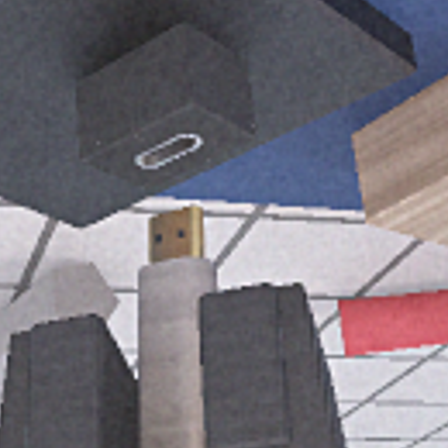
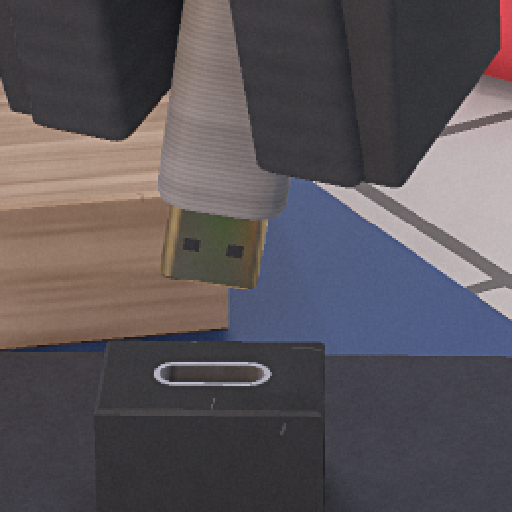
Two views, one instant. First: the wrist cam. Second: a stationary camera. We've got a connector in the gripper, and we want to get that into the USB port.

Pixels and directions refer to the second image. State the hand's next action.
Swing the connector's back end 9° left and 4° closer to the camera, pivoting on its tip. Then guide it straight in.
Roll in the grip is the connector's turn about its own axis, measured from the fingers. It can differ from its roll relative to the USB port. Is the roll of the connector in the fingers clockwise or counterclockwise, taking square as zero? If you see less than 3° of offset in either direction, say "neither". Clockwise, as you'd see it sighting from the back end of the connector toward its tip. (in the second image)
Counterclockwise
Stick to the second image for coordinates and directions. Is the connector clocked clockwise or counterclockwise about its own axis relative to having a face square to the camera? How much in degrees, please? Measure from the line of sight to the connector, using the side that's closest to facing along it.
Counterclockwise, 1°
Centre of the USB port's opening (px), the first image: (168, 151)
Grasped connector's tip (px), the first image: (175, 212)
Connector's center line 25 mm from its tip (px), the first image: (179, 409)
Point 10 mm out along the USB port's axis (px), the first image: (174, 220)
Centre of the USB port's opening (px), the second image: (212, 374)
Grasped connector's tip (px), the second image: (208, 279)
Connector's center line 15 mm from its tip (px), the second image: (234, 111)
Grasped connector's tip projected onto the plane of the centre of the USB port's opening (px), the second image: (209, 373)
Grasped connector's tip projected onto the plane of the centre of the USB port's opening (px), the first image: (169, 150)
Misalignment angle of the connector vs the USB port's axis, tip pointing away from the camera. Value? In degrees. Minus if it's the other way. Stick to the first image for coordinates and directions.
-9
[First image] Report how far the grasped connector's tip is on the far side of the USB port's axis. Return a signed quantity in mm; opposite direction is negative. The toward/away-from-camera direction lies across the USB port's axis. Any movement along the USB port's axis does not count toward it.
0
